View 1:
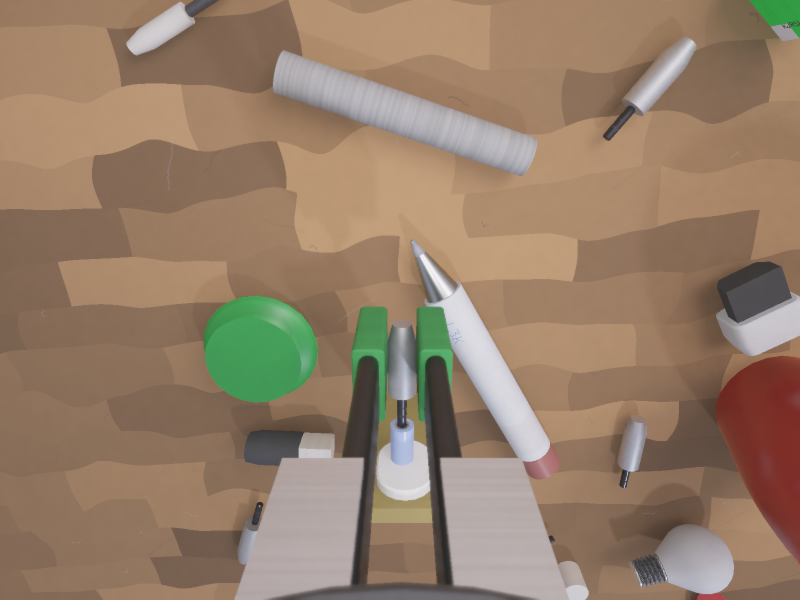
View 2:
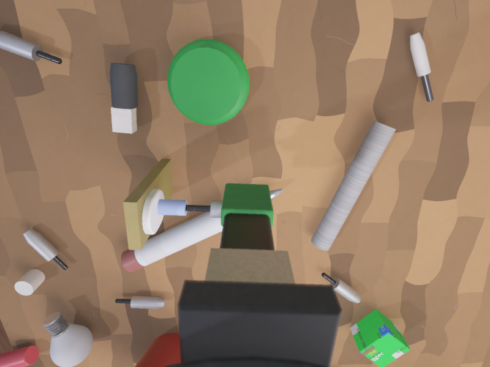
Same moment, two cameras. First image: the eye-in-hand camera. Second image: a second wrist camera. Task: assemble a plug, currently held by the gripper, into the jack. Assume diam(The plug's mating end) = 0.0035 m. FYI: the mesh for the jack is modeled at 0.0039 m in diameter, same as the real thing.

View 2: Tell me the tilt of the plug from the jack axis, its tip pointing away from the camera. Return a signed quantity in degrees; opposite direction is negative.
0
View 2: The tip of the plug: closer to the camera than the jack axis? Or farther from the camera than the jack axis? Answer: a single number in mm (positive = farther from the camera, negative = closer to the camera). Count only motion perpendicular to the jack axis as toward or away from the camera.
0.0
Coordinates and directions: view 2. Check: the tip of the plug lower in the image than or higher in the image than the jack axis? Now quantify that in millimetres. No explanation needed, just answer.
0.0 mm
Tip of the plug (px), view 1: (401, 424)
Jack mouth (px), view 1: (402, 424)
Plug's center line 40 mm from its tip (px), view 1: (401, 326)
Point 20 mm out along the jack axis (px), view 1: (402, 378)
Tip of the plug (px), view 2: (186, 207)
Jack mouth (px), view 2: (186, 207)
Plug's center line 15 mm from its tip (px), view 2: (213, 208)
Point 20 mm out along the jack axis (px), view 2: (221, 209)
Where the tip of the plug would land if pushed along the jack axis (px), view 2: (186, 207)
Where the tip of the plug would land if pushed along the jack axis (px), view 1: (401, 424)
